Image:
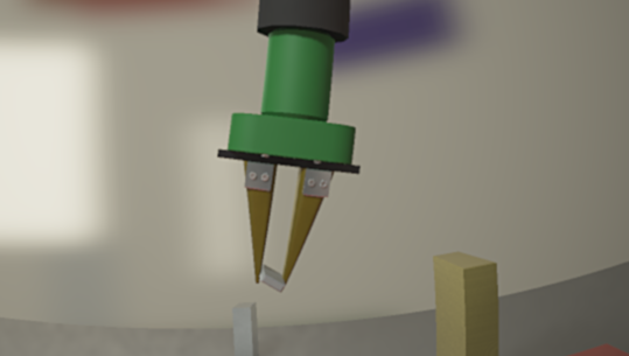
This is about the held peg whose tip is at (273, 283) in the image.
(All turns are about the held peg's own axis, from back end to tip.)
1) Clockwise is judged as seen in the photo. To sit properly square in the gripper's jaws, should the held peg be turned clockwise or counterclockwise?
Counterclockwise

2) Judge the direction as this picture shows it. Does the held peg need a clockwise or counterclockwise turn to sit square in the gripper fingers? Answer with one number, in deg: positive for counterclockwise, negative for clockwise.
23
